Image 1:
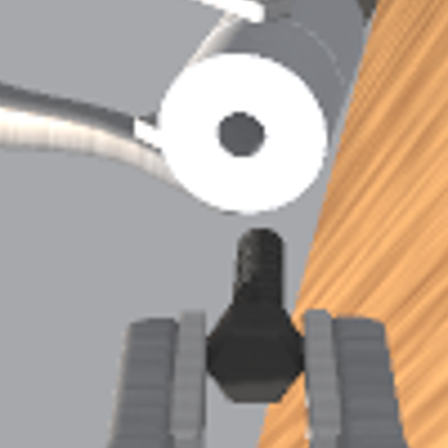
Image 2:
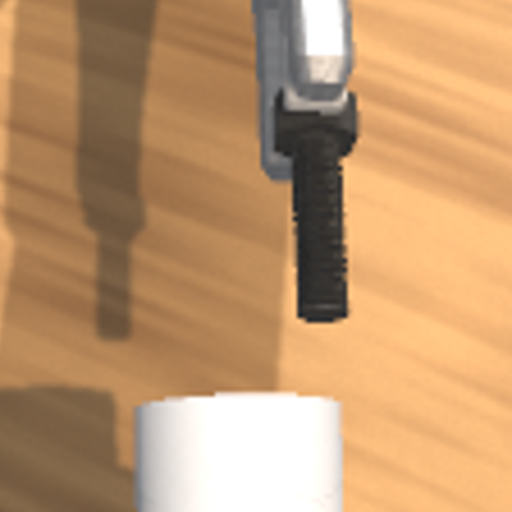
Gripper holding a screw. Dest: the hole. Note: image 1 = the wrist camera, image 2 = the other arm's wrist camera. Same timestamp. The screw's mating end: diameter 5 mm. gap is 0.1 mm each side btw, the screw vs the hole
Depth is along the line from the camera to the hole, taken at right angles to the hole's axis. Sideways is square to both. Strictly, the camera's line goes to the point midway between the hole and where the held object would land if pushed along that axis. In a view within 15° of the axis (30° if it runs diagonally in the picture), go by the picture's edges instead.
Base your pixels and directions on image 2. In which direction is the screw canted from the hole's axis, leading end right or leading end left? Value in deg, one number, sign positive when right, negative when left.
1

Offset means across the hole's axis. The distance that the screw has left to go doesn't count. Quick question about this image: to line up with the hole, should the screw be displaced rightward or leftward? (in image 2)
It should be displaced leftward.

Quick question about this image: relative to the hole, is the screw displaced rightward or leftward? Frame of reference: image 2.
It's displaced rightward.

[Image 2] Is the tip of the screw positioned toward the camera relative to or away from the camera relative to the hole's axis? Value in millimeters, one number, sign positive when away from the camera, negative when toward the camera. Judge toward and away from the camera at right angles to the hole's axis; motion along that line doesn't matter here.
5

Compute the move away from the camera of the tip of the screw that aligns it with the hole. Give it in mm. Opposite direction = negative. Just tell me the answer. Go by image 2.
-5

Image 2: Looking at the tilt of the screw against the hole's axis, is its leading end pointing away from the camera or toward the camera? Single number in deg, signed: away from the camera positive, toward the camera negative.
-9

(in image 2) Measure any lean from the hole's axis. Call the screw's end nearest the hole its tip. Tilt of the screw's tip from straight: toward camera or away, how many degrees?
Toward, 9°
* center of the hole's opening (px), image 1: [241, 134]
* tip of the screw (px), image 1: [261, 247]
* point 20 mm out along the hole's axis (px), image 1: [198, 214]
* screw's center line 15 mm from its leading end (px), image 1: [256, 323]
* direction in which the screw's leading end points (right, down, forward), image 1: [-0.01, -0.57, 0.82]
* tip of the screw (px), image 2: [323, 315]
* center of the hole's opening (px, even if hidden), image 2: [237, 407]
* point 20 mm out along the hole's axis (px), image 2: [232, 187]
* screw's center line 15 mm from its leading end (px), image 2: [316, 169]
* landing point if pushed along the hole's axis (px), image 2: [326, 411]
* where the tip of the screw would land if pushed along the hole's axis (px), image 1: [276, 211]
